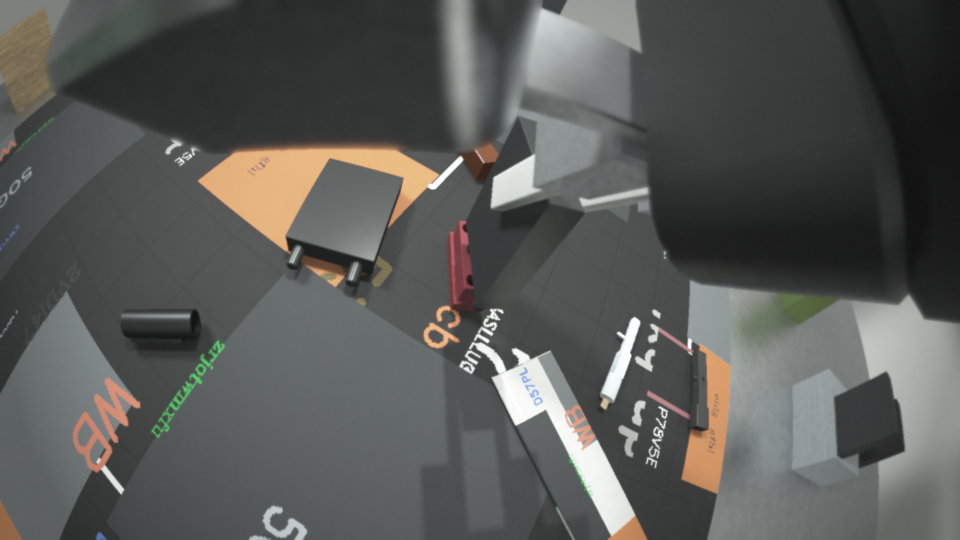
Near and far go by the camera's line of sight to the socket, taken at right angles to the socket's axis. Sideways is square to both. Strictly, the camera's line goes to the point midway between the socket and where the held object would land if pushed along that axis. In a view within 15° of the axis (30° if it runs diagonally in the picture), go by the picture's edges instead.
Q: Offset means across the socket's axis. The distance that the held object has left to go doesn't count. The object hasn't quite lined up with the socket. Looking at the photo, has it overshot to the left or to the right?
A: It has overshot to the right.

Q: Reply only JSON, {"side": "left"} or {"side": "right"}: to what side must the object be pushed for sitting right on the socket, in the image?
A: {"side": "left"}

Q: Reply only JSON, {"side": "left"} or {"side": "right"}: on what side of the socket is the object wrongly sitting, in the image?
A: {"side": "right"}

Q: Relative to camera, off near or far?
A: Near

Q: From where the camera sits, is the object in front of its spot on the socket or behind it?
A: in front

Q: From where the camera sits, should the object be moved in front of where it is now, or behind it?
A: behind

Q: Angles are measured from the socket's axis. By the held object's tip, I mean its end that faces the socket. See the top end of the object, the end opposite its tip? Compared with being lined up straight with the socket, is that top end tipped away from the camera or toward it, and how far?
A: Away from the camera, 3 degrees.
